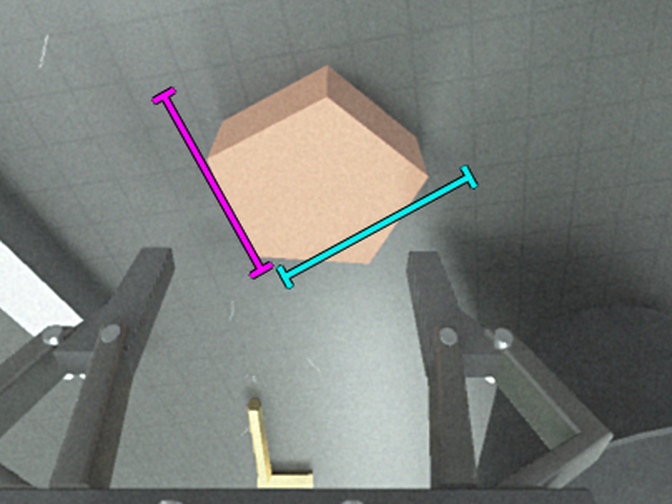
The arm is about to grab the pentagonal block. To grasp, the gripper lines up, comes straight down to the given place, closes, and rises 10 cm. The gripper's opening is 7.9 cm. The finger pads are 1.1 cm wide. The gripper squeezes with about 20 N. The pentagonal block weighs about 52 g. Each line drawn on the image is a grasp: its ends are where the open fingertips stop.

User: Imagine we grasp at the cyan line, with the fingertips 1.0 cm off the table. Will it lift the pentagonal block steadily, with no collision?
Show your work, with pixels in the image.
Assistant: Open fingertips: (284, 277) and (469, 176)
Way in: clear.
The fingers overlap it by 1.2 cm from their tips.
They meet a corner or a slope.
That's too steep for friction to hold.
Answer: No.
